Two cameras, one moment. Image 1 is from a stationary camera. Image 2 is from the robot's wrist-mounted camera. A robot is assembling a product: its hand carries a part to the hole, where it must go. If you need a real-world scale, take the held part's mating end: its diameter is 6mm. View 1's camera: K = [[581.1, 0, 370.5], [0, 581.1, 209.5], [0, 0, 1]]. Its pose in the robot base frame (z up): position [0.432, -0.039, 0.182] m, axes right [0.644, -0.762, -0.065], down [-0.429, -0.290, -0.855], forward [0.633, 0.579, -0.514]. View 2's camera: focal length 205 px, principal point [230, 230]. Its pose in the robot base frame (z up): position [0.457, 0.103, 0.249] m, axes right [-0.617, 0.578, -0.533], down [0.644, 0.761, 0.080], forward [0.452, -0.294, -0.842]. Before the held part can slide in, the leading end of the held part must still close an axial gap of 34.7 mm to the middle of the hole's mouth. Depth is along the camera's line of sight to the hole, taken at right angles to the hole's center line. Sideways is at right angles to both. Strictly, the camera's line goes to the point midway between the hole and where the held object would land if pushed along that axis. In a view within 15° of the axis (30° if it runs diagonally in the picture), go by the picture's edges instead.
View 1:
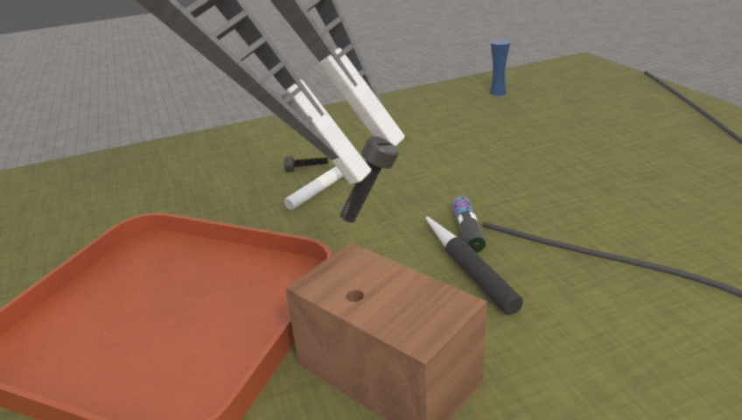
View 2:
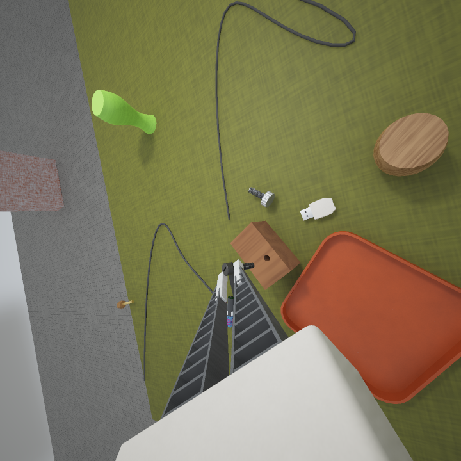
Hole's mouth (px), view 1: [354, 295]
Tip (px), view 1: [347, 218]
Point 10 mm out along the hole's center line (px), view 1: [352, 274]
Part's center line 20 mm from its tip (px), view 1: [371, 170]
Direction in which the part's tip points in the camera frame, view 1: [-0.42, 0.80, 0.42]
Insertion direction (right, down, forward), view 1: [0.07, 0.86, 0.51]
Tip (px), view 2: [252, 265]
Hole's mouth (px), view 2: [266, 258]
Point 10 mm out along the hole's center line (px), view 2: [263, 260]
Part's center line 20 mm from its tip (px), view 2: [234, 268]
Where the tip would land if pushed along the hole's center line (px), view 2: [266, 258]
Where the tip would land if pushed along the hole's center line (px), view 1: [355, 295]
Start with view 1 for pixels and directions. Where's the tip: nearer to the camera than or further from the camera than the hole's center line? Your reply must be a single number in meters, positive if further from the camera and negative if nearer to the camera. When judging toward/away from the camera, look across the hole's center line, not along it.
0.000
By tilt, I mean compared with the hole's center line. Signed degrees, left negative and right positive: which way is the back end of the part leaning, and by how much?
+28.6°
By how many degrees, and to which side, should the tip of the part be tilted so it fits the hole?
28.6° to the right
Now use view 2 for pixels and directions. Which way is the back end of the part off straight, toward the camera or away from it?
Away from the camera, by 24.8°.
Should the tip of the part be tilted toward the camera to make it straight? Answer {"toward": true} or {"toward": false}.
{"toward": false}
